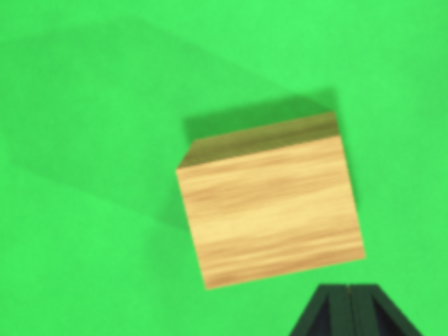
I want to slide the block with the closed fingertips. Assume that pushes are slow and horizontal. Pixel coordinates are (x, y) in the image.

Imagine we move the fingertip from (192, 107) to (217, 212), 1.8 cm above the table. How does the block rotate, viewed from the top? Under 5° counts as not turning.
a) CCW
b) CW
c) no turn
a

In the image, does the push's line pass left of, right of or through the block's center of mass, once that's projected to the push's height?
Left of it
